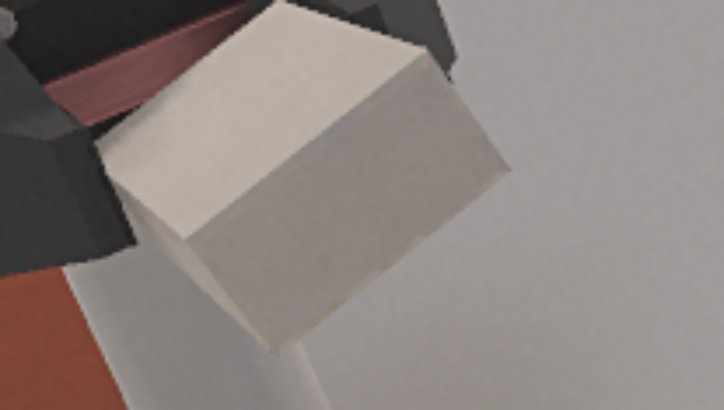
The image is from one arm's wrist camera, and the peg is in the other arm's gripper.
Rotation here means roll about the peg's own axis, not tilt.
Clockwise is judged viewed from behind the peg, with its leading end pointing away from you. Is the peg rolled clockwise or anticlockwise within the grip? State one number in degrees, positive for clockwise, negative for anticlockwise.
15
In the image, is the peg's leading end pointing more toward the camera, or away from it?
Toward
